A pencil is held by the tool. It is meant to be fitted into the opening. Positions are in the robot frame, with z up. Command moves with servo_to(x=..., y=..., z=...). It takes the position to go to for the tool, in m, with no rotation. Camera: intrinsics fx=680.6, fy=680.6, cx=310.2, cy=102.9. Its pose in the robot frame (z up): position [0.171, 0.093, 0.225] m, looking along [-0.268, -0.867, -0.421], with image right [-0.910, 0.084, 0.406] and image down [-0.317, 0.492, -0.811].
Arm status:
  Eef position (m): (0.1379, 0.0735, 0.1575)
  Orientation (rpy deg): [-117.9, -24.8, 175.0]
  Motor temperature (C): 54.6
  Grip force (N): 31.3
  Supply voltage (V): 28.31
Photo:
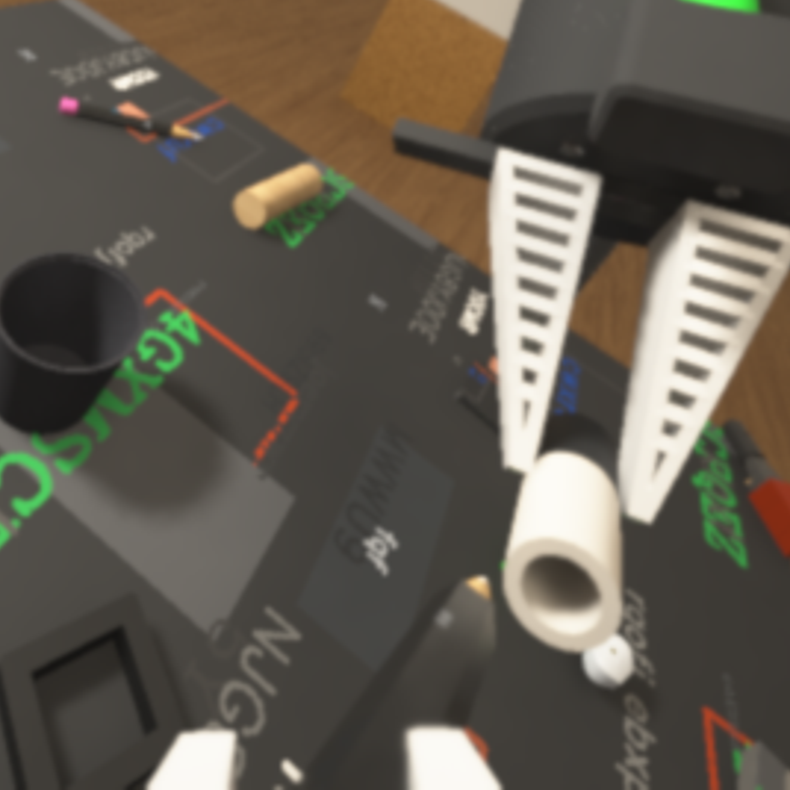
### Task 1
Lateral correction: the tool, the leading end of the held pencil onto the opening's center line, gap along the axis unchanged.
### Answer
servo_to(x=0.1289, y=0.0789, z=0.1638)
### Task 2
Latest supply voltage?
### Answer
28.31 V
